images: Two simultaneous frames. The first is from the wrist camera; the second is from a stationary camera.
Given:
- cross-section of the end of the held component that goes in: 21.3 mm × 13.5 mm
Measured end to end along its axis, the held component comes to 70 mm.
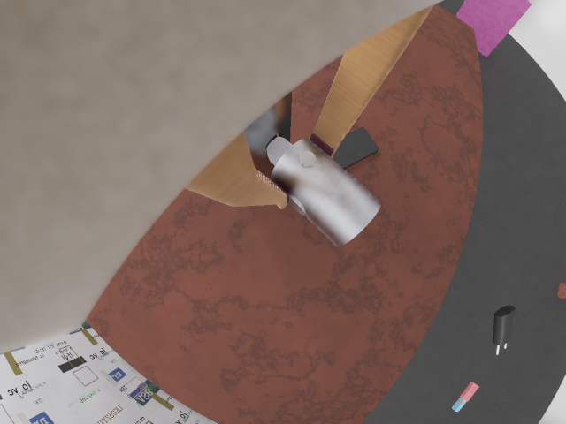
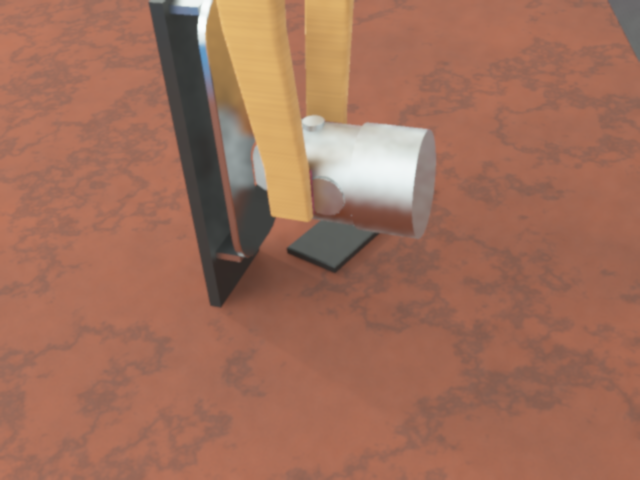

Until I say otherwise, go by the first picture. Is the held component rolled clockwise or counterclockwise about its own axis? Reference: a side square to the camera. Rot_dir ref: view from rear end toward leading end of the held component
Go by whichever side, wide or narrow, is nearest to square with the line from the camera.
Clockwise
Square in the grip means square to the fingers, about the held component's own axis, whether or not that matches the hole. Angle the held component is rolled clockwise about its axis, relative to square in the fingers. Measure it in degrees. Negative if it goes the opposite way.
1
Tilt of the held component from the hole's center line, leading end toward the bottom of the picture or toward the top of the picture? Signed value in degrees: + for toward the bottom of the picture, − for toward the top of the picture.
-1
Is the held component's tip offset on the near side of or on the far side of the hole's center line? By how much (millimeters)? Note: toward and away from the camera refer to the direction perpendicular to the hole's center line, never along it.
1.5 mm to the near side
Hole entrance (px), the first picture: [274, 145]
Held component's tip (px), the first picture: [273, 147]
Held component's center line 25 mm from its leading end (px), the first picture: [302, 173]
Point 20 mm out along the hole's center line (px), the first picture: [297, 165]
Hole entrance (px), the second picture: [259, 163]
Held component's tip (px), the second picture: [260, 163]
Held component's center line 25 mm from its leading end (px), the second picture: [316, 170]
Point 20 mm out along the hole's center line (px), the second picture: [304, 168]
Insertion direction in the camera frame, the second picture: [-0.94, -0.15, 0.31]
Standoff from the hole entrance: 1.1 mm
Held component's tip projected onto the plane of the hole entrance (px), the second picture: [257, 162]
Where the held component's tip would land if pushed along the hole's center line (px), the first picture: [272, 146]
